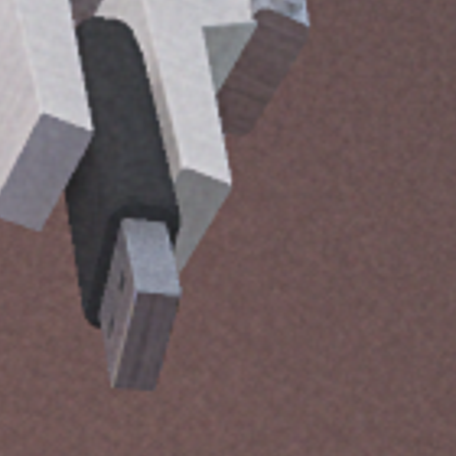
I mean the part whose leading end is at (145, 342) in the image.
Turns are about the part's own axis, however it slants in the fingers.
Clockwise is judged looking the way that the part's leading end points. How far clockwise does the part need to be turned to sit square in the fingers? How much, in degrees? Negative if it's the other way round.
-15

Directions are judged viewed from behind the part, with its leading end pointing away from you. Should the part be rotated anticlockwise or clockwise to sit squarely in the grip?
anticlockwise

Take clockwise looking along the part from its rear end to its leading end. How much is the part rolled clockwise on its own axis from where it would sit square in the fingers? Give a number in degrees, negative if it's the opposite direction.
15

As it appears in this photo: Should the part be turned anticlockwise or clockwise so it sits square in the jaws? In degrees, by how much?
15 degrees clockwise
